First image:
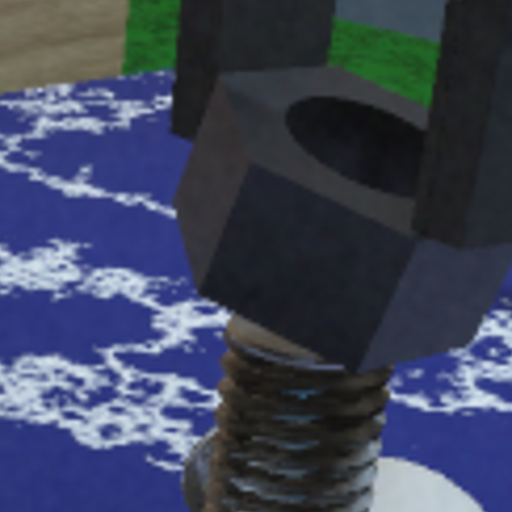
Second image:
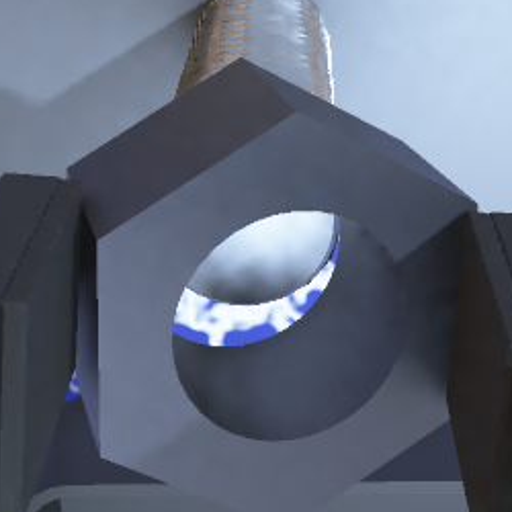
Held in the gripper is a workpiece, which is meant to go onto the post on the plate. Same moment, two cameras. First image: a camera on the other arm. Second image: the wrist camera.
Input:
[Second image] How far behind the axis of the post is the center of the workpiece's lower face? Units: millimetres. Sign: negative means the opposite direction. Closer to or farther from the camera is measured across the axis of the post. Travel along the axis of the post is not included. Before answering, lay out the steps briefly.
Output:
The second image: leading end at (238, 246), post at (241, 218)
The first image: leading end at (318, 274), post at (311, 329)
Let g be the gap along the axis, d the offset away from the second image's camera, and s the offset to the right in the second image
s ≈ 0.0 mm
In the second image it looks 3.1 mm out along the axis: 0.39 g + 0.92 d = 3.1
In the first image it looks 7.4 mm out along the axis: 0.94 g - 0.23 d - 0.24 s = 7.4
Solving: g = 7.9 mm, d = 0.0 mm
=> 0.0
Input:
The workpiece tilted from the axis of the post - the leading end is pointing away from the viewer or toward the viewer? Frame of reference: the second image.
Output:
away
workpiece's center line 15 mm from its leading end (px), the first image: (359, 181)
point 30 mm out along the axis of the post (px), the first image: (341, 113)
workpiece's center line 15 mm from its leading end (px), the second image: (276, 304)
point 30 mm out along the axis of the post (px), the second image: (227, 340)
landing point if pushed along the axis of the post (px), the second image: (241, 219)
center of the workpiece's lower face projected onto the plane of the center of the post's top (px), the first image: (310, 329)
